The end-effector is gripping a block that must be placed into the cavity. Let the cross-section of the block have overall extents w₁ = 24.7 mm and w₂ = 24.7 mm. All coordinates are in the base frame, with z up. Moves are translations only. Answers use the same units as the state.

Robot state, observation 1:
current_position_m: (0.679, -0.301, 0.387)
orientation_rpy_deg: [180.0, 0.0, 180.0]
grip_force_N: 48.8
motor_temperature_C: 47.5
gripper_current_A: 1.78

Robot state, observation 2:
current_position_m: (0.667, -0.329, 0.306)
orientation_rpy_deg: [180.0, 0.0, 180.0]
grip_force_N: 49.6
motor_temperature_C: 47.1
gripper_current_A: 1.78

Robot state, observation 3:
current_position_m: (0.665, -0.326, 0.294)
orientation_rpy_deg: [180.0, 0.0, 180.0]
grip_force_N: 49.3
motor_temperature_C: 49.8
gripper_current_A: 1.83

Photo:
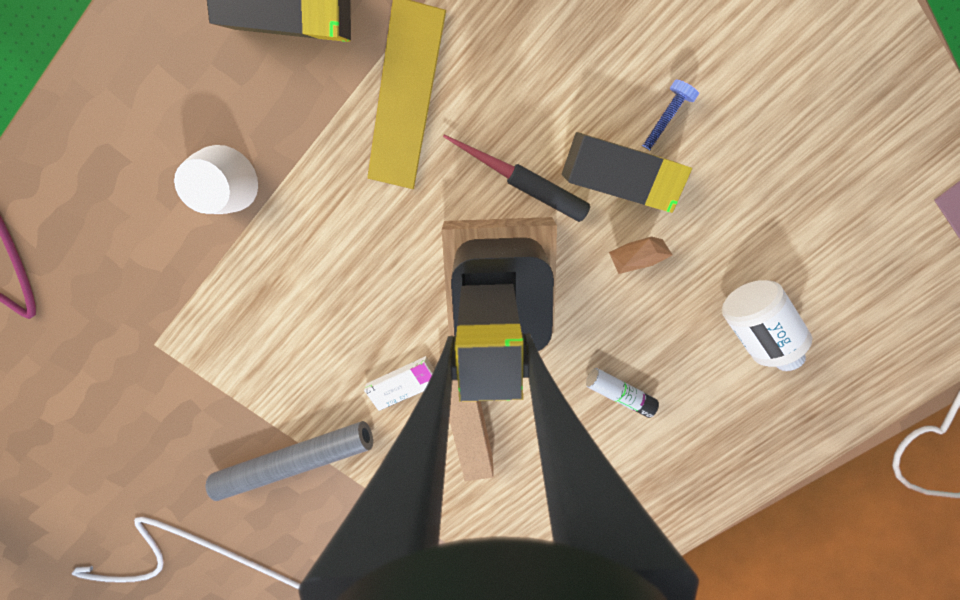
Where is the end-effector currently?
(0.665, -0.326, 0.294)
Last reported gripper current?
1.83 A
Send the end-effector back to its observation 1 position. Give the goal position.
(0.679, -0.301, 0.387)
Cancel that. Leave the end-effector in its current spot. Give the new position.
(0.665, -0.326, 0.294)
